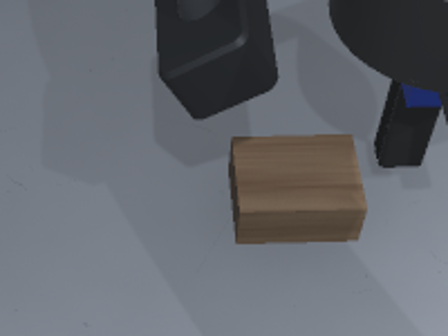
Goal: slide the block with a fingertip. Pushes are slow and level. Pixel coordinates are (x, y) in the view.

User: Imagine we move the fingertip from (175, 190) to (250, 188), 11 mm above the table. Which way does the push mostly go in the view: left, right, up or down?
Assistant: right

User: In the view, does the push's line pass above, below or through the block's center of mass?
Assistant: Through it

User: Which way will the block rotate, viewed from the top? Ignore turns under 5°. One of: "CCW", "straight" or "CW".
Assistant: straight
